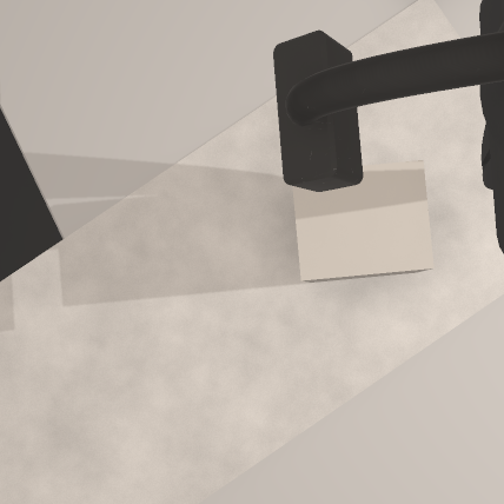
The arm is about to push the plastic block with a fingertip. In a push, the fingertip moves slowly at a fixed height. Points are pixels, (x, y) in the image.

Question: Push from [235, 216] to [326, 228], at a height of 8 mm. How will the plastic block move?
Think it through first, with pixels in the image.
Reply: In the image, it goes mostly right.
The center of mass is at [361, 227]. Projected to the push's height, it's at [360, 233].
The push's line passes through the center of mass.
Pushing right, through the center of mass, slides it with almost no turn.
Answer: It slides along with almost no turn.
